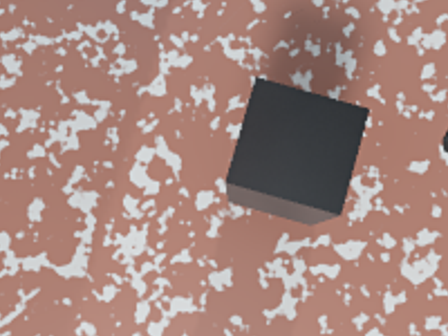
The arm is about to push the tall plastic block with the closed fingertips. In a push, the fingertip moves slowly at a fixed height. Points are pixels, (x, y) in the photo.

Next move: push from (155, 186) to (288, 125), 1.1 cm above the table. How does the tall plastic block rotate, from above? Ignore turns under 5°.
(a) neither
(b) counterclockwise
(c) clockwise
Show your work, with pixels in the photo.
In the photo, it goes mostly right.
The center of mass is at (287, 162). Projected to the push's height, it's at (282, 171).
The push's line passes above the center of mass.
Pushing right, above the center of mass, turns it clockwise.
Answer: c
